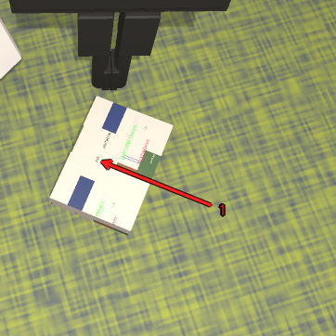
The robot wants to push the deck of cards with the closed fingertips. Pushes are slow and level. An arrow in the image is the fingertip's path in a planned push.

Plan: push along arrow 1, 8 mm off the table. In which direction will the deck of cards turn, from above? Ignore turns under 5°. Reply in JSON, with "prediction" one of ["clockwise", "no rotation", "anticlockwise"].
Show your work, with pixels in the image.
The push goes from [210, 205] to [102, 162].
In the image, it goes mostly left.
The center of mass is at [111, 165].
The push's line passes through the center of mass.
Pushing left, through the center of mass, slides it with almost no turn.
Answer: {"prediction": "no rotation"}
